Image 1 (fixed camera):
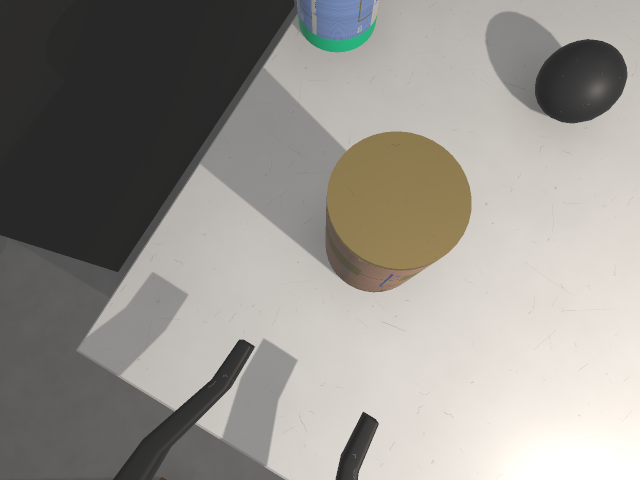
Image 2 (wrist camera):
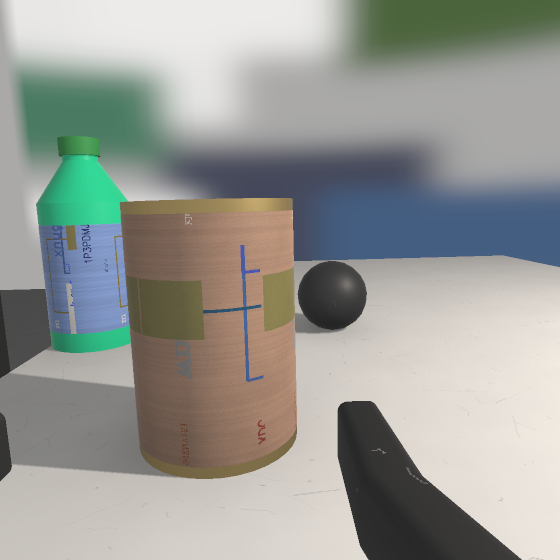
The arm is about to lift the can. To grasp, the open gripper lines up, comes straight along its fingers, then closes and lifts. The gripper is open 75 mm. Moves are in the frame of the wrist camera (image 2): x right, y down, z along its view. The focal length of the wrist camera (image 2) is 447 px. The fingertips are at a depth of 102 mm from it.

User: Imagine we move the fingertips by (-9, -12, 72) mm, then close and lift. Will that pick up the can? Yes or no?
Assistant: No

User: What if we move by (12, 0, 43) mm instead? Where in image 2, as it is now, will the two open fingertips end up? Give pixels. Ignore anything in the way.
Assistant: (127, 394) and (357, 388)

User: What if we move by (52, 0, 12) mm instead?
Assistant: (241, 425) and (533, 417)

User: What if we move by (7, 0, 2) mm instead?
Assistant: (43, 440) and (366, 431)

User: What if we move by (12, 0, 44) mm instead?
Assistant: (128, 393) and (357, 387)
